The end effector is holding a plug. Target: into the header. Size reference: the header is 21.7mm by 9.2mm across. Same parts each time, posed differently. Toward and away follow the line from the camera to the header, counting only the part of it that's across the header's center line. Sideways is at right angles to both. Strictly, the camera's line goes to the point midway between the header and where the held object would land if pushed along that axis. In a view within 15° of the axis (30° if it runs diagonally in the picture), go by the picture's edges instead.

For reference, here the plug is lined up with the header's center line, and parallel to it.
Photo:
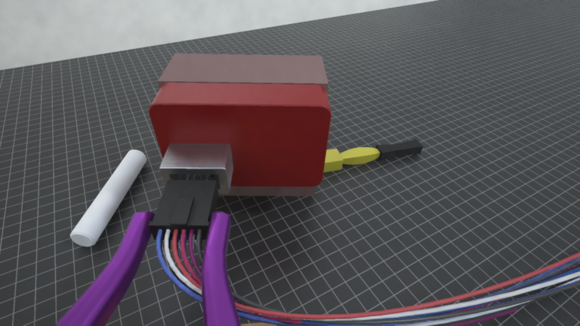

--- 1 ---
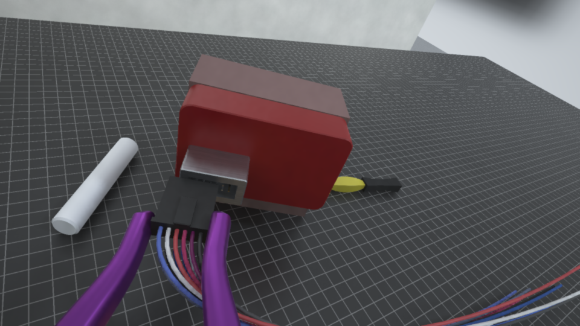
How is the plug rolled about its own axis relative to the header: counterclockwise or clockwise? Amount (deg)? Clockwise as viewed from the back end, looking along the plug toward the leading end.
1° clockwise

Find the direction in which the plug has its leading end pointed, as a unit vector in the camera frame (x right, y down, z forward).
[-0.01, -0.66, 0.75]

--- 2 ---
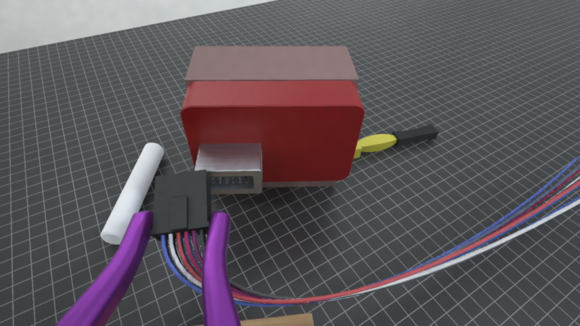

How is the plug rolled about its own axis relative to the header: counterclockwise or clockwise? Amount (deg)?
5° counterclockwise

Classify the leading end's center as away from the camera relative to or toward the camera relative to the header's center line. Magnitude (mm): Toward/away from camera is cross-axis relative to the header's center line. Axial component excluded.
2 mm toward

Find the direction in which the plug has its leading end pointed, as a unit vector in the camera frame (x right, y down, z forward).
[-0.14, -0.87, 0.47]

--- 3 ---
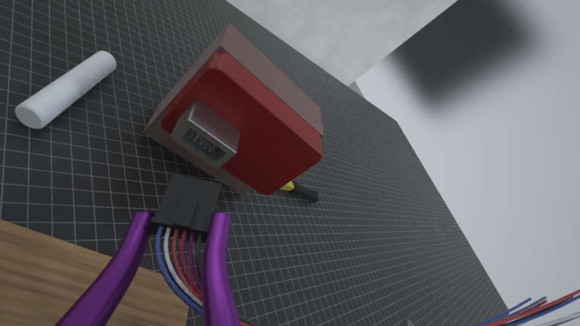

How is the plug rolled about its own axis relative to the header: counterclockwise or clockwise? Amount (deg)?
30° counterclockwise

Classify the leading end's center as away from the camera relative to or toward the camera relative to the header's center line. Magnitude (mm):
1 mm away

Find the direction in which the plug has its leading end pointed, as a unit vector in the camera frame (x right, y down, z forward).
[0.06, -0.71, 0.70]

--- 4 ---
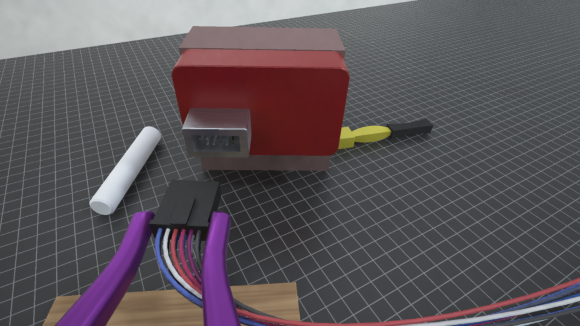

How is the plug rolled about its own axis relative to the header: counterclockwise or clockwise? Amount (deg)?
0°

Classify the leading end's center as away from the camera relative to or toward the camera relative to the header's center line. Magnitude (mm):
14 mm away

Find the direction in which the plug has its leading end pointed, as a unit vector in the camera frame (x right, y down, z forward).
[0.04, -0.65, 0.76]

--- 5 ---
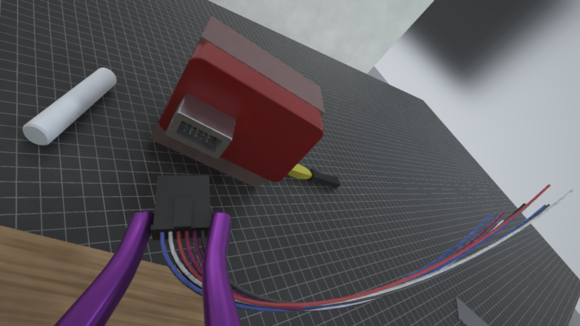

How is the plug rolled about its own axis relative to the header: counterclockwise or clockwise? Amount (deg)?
22° counterclockwise

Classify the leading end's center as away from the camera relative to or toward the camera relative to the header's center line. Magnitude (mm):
2 mm away

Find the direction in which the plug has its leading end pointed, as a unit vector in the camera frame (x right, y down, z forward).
[-0.17, -0.79, 0.59]

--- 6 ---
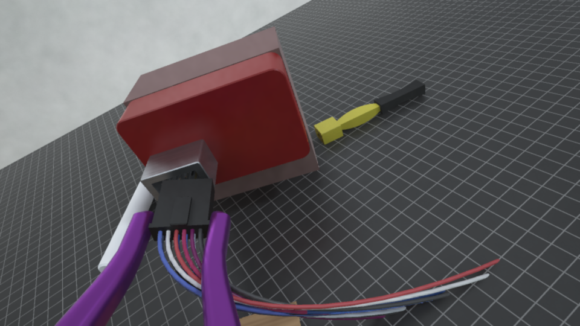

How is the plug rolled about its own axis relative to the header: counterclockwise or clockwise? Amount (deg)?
19° clockwise

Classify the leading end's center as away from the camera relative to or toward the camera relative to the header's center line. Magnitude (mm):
4 mm toward

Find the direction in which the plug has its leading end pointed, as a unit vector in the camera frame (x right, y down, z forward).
[-0.09, -0.69, 0.72]

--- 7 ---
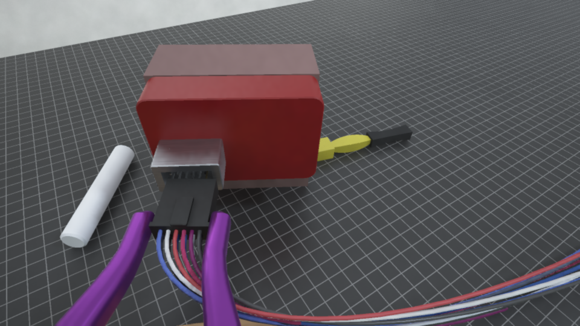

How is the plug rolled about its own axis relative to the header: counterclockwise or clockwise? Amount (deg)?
0°

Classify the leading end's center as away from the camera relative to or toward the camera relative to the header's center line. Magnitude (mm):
1 mm away

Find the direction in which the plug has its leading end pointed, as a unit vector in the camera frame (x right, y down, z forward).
[-0.01, -0.70, 0.72]
